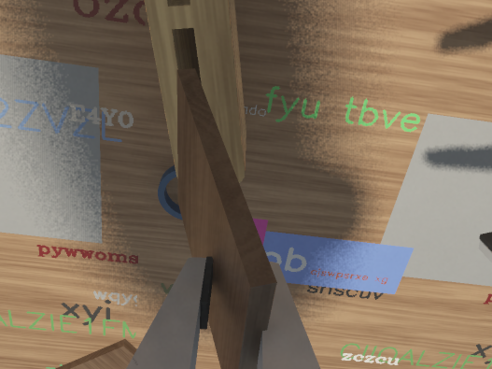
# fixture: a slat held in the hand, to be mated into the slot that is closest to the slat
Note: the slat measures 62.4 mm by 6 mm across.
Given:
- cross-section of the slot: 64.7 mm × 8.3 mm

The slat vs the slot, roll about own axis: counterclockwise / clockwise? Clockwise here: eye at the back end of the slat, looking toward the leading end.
clockwise
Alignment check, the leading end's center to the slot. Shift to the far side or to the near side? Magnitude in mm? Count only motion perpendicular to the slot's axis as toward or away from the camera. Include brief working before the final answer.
Leading end at (185, 141), slot at (194, 106)
Gap along the axis ≈ 25.5 mm
Pushed straight in, it lands at (192, 110)
Its miss has a component of 4.3 px to the far side
Scale that way ≈ 2.18 px/mm
Offset = 4.3 / 2.18 = 2.0 mm
So: 2.0 mm to the near side
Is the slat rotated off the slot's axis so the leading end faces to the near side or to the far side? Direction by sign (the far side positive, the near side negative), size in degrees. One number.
-6
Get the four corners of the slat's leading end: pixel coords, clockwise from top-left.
(176, 69), (194, 68), (192, 199), (177, 201)
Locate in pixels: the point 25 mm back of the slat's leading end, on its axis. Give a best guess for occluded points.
(199, 188)
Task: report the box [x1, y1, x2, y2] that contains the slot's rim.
[171, 28, 213, 173]
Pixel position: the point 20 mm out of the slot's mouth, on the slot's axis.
(188, 130)
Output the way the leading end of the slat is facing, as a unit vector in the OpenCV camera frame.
[-0.29, -0.67, 0.68]
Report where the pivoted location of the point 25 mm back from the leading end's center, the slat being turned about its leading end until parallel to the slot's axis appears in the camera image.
(176, 179)
